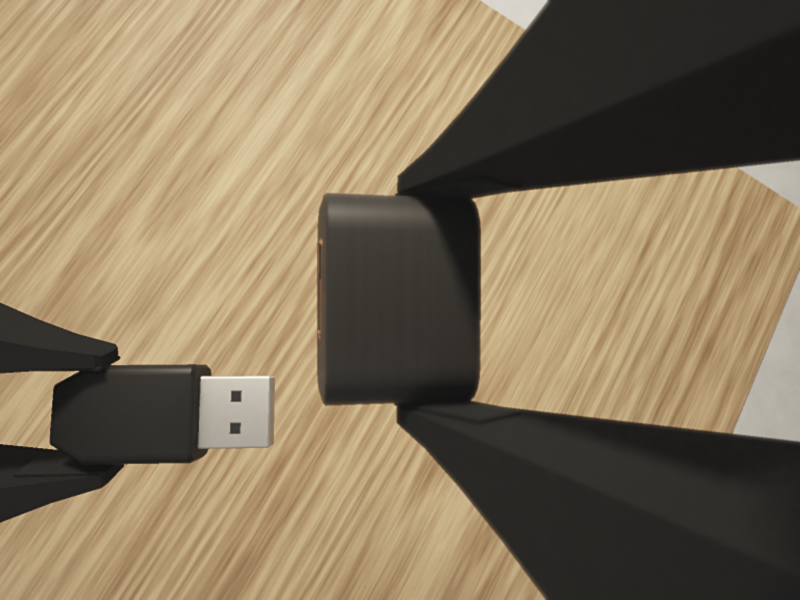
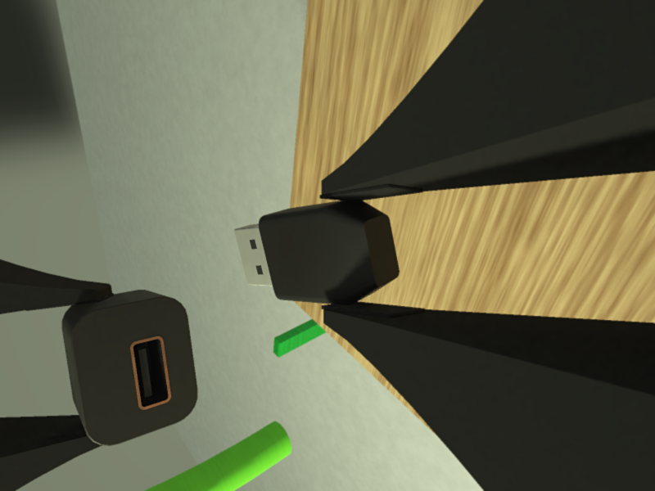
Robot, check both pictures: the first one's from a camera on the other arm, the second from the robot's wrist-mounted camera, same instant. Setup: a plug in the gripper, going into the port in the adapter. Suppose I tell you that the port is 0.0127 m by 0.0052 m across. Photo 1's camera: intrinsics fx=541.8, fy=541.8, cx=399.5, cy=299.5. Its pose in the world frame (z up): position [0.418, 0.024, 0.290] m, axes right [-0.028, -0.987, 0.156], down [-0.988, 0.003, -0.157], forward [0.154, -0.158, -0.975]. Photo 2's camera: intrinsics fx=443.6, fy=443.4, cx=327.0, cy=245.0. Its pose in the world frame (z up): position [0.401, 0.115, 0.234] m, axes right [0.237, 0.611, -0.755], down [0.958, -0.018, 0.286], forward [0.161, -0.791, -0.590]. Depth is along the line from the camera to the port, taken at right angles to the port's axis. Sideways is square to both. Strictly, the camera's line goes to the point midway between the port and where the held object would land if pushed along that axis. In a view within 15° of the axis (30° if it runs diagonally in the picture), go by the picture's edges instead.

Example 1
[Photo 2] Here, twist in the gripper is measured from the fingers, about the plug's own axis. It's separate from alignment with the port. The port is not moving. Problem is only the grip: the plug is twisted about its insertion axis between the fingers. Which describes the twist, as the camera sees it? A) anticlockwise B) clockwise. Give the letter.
A
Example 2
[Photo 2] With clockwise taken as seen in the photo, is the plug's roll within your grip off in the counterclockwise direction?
Yes
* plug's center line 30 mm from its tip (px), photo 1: (95, 413)
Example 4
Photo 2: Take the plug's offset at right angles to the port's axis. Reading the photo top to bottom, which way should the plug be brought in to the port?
Toward the bottom
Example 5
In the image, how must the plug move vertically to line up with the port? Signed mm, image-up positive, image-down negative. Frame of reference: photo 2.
-28 mm
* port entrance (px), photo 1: (320, 289)
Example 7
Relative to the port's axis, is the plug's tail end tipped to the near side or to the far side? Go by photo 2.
far side
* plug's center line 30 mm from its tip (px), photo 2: (355, 251)
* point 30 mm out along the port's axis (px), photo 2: (204, 419)
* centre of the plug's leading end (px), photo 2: (249, 254)
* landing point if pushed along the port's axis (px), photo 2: (235, 254)
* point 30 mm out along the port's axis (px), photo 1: (82, 287)
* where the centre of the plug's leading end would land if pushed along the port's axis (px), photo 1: (313, 409)
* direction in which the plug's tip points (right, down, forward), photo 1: [1.00, 0.00, 0.04]
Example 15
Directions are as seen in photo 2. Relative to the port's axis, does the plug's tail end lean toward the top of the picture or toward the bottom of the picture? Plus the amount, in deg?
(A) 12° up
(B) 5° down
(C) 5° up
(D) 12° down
C
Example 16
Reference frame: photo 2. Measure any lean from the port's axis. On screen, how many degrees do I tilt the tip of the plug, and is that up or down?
5°, up
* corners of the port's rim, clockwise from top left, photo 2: (132, 344), (160, 338), (168, 399), (141, 407)
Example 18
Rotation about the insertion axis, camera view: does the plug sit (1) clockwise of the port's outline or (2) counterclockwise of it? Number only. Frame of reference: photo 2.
2
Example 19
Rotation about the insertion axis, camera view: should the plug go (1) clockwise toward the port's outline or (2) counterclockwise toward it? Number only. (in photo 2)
1
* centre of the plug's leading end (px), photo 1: (272, 410)
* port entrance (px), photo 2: (151, 372)
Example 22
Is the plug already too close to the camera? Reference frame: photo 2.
No
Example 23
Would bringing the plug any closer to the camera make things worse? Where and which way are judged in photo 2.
No
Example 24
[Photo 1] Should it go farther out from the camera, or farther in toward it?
Farther in toward the camera, 23 mm.
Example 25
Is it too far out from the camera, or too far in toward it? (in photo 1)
Too far out from the camera, 23 mm.
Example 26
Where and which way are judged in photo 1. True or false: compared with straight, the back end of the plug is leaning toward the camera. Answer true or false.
false
